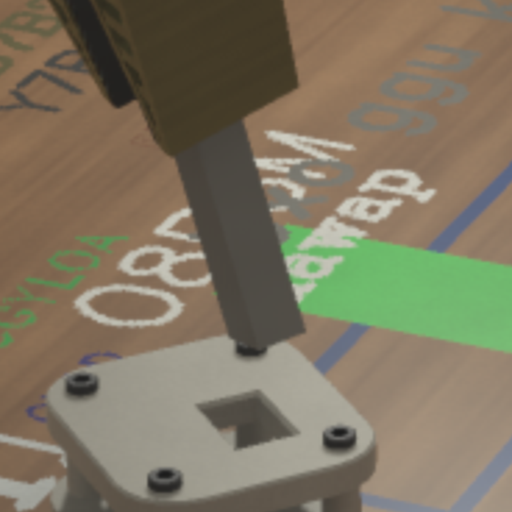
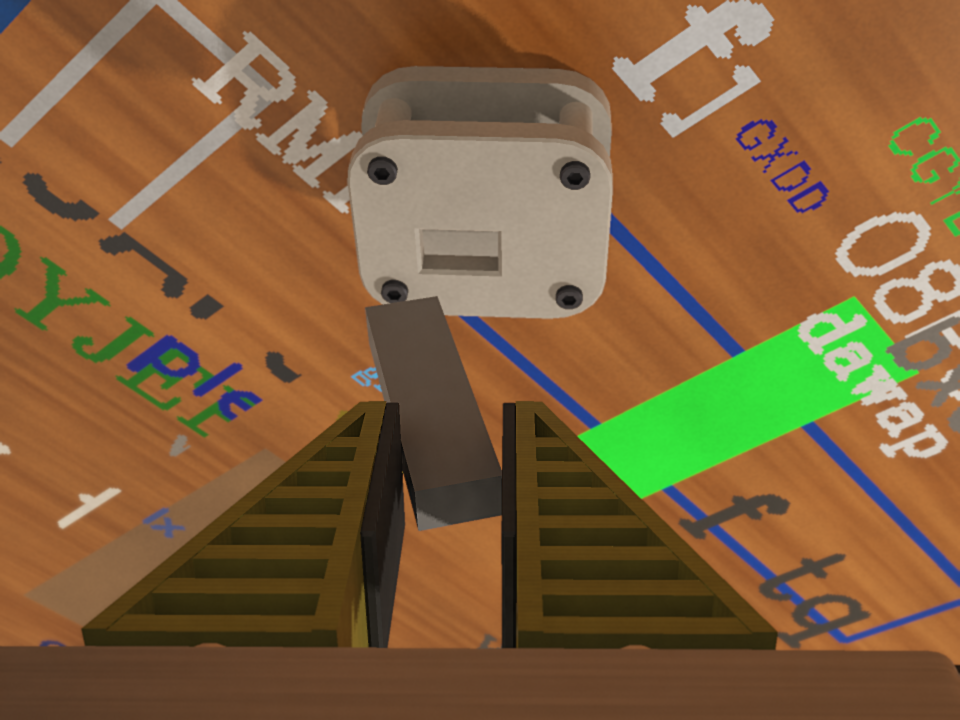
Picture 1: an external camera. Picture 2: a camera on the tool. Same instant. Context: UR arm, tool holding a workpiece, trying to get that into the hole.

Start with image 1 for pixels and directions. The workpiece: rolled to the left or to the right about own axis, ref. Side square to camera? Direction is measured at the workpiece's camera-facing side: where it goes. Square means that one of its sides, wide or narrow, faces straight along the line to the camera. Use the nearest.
right
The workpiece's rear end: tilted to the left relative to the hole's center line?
yes
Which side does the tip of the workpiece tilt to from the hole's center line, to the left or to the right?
right
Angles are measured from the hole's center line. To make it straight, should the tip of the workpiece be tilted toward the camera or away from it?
The tip should be tilted 13° away from the camera.
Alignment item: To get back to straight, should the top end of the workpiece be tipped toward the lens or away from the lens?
The top end should be tipped 13° toward the lens.
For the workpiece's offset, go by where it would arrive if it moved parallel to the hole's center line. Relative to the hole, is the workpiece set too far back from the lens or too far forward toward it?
Too far forward toward the lens, 6 mm.
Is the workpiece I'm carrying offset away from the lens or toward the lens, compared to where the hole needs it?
It's offset toward the lens.
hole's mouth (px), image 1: [247, 419]
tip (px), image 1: [267, 335]
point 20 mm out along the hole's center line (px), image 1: [242, 276]
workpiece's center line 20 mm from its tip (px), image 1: [221, 182]
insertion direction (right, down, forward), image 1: [-0.02, 0.91, 0.42]
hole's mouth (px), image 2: [458, 252]
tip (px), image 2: [403, 320]
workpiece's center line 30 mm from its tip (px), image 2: [445, 454]
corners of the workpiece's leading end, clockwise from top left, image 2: [364, 307], [437, 295], [439, 332], [369, 343]
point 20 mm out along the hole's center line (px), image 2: [447, 344]
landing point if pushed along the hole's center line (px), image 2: [414, 252]
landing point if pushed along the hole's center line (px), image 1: [270, 442]
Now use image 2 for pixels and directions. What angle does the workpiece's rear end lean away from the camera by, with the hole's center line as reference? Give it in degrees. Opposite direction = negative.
-12
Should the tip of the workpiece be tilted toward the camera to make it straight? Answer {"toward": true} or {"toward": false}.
{"toward": true}
